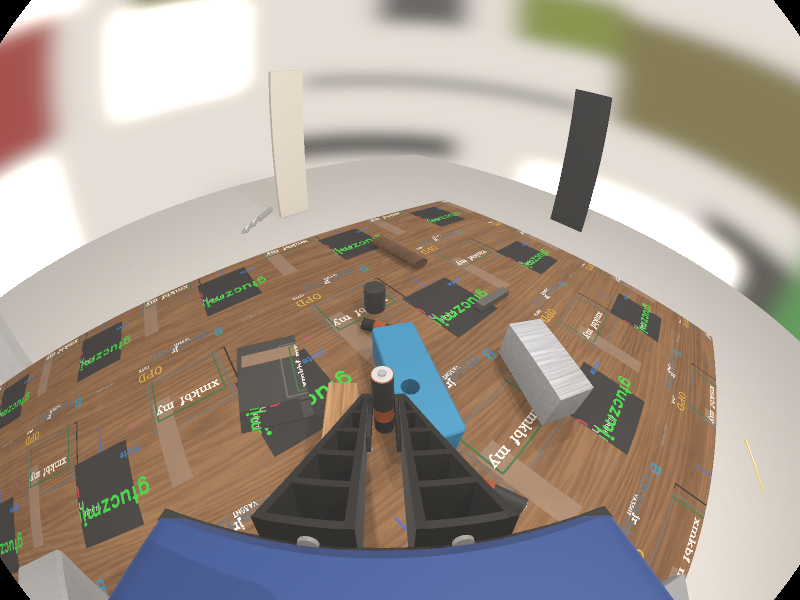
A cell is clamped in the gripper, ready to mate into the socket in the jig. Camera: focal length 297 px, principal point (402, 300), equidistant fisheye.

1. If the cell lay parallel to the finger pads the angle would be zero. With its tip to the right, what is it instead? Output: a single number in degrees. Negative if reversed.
+1.4
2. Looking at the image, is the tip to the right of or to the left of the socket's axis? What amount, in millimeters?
left, 13.3 mm
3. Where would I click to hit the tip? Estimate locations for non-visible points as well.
(384, 425)
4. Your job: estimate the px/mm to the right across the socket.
1.6
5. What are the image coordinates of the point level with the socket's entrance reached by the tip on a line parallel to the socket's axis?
(384, 429)
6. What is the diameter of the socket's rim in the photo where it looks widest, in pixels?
19 px
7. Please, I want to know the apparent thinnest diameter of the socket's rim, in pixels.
15 px
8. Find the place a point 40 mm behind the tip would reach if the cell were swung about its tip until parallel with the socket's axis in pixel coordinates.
(384, 382)
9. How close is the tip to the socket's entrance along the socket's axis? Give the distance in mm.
3.7 mm
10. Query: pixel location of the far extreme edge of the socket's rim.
(410, 379)
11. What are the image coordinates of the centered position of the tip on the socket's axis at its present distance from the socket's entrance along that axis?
(410, 383)
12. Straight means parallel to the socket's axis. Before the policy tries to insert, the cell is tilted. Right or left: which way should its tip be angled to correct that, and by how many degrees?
Left, 1.6 degrees
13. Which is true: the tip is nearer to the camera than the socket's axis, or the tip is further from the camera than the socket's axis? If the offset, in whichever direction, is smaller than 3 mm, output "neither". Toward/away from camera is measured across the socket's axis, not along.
nearer
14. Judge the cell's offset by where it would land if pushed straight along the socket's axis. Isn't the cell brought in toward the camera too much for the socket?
Yes
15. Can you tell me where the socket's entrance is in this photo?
(410, 386)
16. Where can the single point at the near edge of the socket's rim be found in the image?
(409, 394)
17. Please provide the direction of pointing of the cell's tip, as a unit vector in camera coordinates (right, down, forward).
[-0.02, 0.82, 0.57]
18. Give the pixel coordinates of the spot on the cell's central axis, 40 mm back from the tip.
(382, 379)
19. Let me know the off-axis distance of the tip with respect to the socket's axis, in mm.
33.8 mm
